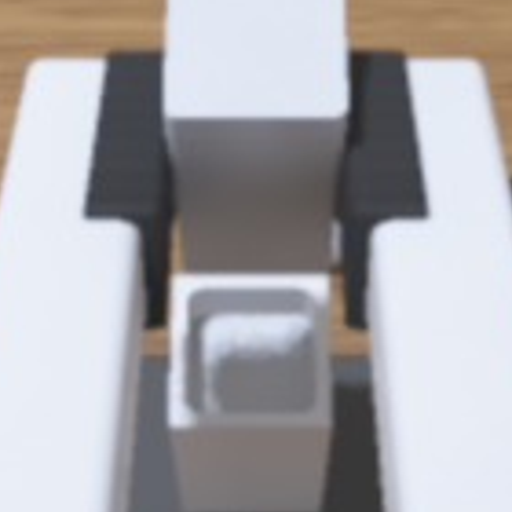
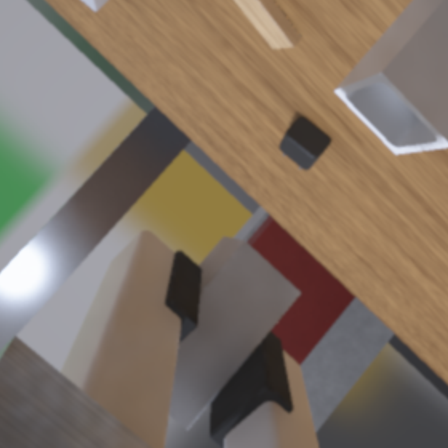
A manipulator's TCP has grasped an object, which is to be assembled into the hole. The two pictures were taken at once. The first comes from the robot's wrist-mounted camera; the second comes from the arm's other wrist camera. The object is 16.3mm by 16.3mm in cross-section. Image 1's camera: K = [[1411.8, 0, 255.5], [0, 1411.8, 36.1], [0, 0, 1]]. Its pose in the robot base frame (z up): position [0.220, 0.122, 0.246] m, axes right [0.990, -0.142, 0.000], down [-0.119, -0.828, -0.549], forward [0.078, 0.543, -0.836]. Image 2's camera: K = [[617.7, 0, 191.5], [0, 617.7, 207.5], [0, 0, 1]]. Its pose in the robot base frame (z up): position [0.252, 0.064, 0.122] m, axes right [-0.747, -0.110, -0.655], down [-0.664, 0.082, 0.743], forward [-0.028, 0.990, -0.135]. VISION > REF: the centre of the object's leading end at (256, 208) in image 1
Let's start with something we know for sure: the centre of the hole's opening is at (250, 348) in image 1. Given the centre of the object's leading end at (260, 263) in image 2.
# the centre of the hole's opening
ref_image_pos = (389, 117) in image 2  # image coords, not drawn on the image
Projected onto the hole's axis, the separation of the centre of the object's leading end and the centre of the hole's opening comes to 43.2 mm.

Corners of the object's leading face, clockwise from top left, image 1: (185, 144), (327, 144), (331, 275), (181, 276)
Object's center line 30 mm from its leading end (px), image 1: (255, 66)
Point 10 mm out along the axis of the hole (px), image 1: (250, 321)
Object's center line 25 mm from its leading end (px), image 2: (182, 356)
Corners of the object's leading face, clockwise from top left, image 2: (222, 235), (244, 240), (302, 294), (274, 283)
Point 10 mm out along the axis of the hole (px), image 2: (361, 150)
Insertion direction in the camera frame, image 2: [0.66, -0.74, 0.13]
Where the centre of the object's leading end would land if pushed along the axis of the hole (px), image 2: (386, 114)
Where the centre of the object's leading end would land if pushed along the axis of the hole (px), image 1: (256, 348)
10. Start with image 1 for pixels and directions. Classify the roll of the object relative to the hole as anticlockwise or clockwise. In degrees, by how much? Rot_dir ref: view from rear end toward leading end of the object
0°
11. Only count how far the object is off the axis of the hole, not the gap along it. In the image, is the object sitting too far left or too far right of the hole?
Right
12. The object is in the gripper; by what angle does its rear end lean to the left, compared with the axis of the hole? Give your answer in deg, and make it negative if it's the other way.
0
